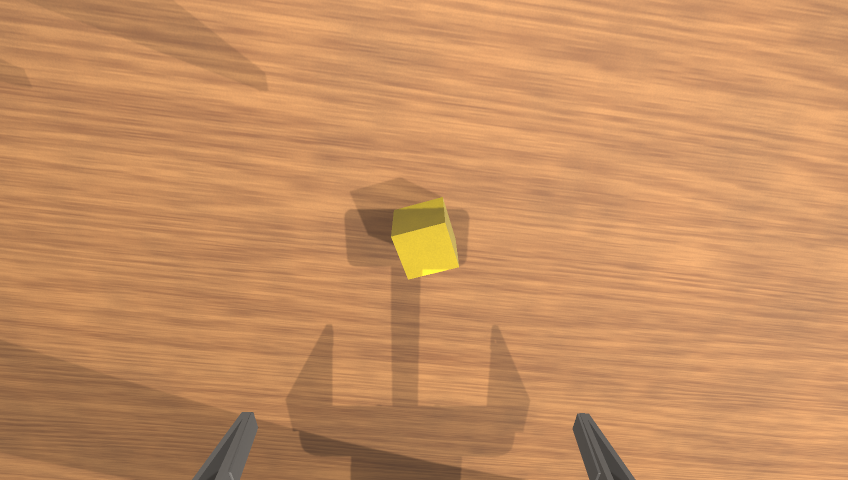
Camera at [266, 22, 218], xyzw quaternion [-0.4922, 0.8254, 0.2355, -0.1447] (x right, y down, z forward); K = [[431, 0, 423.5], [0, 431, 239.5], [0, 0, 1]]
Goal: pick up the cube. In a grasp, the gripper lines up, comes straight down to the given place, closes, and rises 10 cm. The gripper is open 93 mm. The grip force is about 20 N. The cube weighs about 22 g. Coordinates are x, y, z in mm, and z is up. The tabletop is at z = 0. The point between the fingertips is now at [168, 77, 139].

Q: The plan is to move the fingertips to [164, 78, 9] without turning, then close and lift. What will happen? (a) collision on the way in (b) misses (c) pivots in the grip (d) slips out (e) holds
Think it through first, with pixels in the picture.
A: Open fingertips: [335, 215] and [503, 216]
Their height above the table: 9 mm
Way in: clear.
The fingers overlap it by 20 mm from their tips.
Width at the pads: 30 mm
Once gripped, the pads press on it about 10° from head-on.
Weight: about 22 g
Center of mass: [425, 237], 12 mm horizontally from the middle of where it's gripped
The pads can hold that.
Answer: e

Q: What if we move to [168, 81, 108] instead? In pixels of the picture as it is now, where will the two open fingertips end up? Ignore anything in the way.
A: [274, 346] and [537, 347]

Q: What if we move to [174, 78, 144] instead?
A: [233, 425] and [568, 426]

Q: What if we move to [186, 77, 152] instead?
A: [191, 425] and [567, 426]

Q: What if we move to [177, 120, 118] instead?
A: [162, 389] and [428, 390]

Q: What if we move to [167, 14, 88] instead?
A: [443, 243] and [701, 246]

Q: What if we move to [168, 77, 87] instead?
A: [299, 301] and [534, 303]

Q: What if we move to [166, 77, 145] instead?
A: [254, 441] and [583, 442]

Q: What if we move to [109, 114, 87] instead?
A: [311, 414] and [505, 414]
